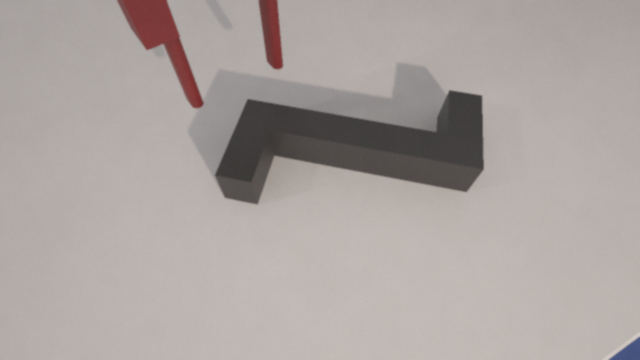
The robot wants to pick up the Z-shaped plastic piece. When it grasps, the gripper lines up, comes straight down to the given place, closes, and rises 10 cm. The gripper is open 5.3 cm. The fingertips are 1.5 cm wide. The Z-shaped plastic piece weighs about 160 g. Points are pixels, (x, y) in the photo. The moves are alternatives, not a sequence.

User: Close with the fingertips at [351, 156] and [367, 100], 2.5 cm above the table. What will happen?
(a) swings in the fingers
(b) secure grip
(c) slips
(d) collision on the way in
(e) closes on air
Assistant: c

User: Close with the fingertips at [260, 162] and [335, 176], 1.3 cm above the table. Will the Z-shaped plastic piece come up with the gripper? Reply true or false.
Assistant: false

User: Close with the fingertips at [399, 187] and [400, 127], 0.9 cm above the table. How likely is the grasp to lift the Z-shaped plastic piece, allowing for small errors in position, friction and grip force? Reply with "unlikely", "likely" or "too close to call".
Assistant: likely
